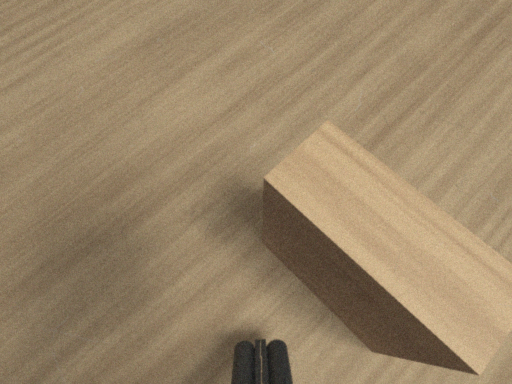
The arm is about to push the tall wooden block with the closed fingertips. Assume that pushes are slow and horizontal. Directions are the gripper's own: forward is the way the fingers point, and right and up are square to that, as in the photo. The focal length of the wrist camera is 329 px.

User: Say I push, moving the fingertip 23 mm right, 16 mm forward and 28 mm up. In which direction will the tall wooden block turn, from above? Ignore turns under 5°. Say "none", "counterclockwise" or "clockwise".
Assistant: clockwise
